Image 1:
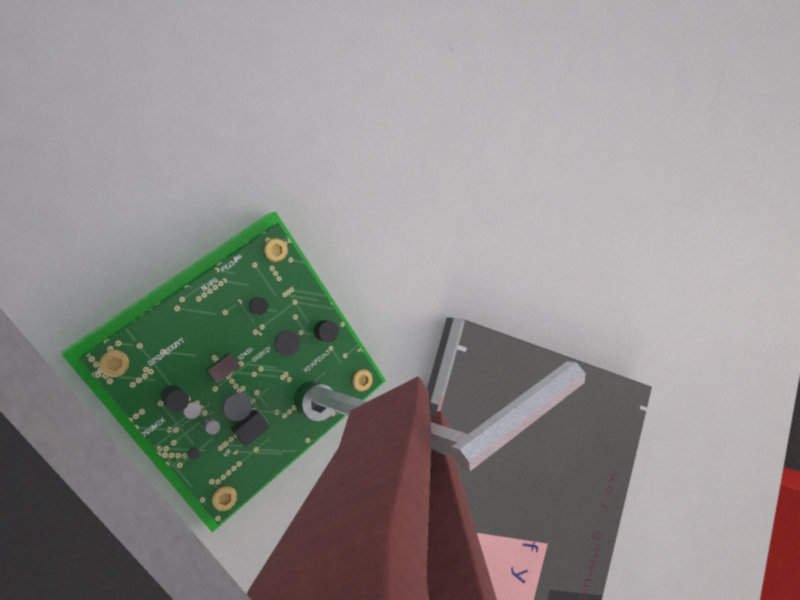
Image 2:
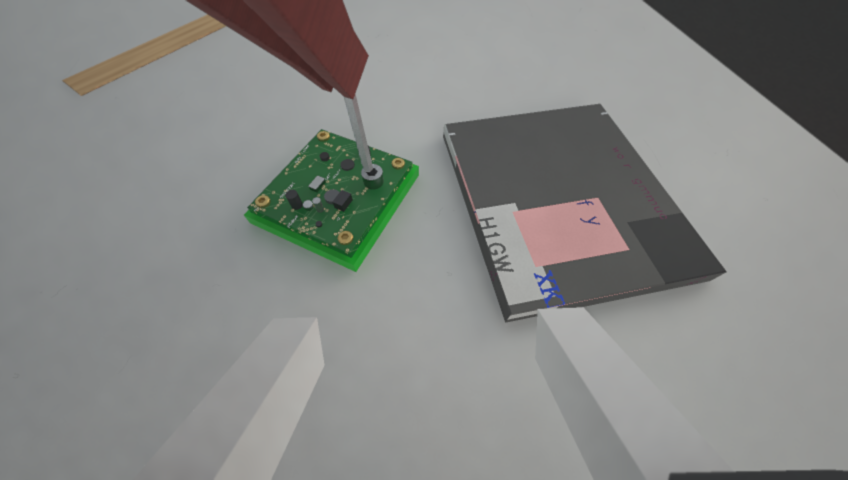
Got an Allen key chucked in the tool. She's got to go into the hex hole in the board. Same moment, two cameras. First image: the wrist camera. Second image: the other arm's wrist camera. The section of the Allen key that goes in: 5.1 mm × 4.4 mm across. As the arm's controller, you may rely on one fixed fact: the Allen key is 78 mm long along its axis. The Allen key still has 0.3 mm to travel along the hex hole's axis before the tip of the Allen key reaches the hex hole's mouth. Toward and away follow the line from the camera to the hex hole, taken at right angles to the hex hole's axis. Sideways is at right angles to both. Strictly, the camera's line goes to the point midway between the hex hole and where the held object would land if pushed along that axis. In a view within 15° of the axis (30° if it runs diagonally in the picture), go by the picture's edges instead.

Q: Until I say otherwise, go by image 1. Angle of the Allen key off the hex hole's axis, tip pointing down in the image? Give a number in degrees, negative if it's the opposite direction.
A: 1
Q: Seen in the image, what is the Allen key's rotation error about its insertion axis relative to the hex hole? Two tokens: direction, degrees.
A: clockwise 8
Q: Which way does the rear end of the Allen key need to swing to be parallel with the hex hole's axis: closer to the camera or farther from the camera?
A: farther
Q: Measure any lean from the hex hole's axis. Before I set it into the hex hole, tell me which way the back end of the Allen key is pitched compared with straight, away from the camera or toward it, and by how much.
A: Toward the camera by 3°
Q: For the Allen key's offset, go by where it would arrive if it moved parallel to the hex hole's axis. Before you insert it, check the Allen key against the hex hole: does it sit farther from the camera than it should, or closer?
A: Closer
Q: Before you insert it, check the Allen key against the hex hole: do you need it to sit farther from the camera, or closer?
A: Farther
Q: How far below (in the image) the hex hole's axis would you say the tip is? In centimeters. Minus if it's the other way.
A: -0.17
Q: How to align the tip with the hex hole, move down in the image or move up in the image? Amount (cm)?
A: down, 0.17 cm
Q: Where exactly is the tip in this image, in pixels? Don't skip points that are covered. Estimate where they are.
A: (317, 394)
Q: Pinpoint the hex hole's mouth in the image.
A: (319, 402)
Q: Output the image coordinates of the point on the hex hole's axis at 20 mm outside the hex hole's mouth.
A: (350, 416)
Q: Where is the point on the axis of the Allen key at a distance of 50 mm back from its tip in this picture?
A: (401, 425)
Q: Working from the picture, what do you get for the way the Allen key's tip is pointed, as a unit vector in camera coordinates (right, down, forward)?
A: [-0.46, 0.01, 0.89]
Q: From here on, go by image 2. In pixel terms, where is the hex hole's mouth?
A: (371, 171)
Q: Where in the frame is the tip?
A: (368, 169)
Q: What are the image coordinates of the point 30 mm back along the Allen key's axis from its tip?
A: (354, 116)
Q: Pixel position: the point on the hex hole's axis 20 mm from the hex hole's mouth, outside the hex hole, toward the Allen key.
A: (365, 139)
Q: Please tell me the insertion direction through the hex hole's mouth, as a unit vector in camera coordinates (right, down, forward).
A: [0.00, 0.52, 0.85]
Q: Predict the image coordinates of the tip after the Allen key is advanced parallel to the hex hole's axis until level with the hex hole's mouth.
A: (368, 169)
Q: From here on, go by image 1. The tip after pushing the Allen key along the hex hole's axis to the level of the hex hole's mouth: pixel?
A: (317, 394)
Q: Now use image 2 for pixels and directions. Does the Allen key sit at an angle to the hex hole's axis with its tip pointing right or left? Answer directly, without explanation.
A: right
